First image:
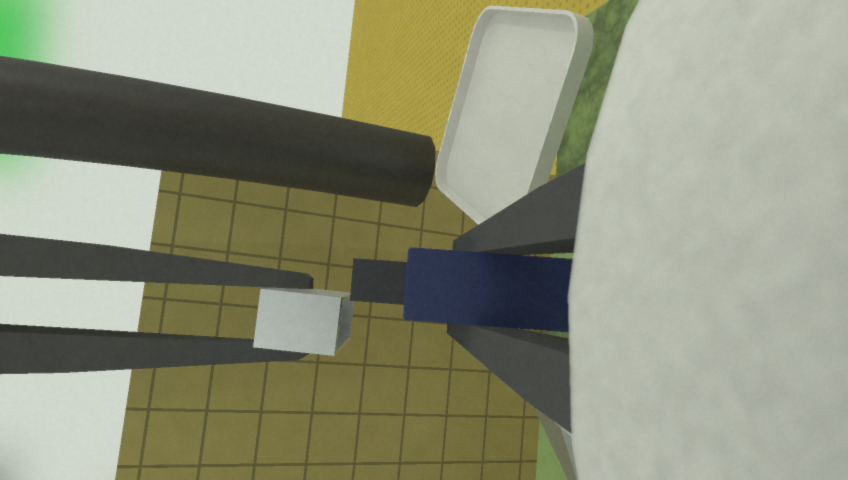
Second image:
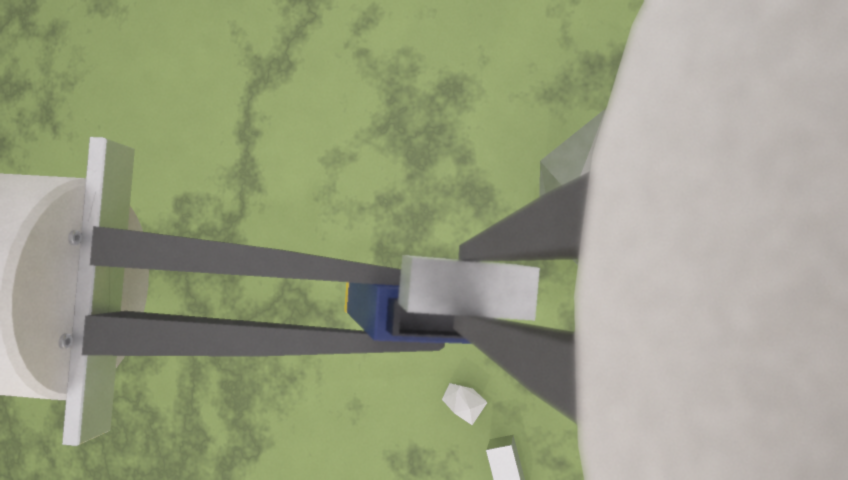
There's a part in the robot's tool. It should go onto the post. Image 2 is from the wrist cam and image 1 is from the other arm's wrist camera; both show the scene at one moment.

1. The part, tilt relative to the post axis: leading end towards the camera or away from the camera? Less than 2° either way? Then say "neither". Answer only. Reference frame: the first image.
Away
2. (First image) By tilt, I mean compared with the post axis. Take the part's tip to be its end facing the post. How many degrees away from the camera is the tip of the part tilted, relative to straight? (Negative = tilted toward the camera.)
3°
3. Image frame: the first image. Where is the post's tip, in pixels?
(359, 280)
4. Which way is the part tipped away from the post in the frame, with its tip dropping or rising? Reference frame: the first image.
dropping
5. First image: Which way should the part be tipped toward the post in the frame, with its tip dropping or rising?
rising
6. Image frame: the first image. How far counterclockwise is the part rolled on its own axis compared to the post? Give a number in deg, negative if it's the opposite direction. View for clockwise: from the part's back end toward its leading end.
-1
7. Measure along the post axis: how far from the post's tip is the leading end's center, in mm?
3.0 mm
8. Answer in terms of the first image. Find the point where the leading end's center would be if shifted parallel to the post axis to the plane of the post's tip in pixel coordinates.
(357, 321)
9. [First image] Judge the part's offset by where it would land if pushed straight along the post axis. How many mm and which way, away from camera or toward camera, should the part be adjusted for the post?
2.9 mm toward the camera.
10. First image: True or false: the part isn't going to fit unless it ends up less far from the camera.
True
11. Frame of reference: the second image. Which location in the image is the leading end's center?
(457, 283)
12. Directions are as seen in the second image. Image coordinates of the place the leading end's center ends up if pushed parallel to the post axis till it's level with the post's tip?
(455, 283)
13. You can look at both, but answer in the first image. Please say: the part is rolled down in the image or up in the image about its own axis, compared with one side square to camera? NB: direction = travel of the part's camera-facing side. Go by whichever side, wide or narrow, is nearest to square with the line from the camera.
Down
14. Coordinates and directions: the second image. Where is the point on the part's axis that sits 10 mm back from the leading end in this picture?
(466, 286)
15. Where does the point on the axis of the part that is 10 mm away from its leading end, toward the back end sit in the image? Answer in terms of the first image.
(308, 316)
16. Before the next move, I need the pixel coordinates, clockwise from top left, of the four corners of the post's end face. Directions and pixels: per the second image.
(394, 300), (494, 305), (492, 339), (392, 335)
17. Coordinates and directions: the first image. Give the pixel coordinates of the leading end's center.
(346, 321)
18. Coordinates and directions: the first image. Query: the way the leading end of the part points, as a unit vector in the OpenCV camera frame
[0.99, 0.11, 0.02]
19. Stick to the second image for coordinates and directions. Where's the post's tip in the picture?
(444, 320)
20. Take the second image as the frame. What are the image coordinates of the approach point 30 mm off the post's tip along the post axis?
(476, 333)
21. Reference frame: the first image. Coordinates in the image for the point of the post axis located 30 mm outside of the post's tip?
(244, 271)
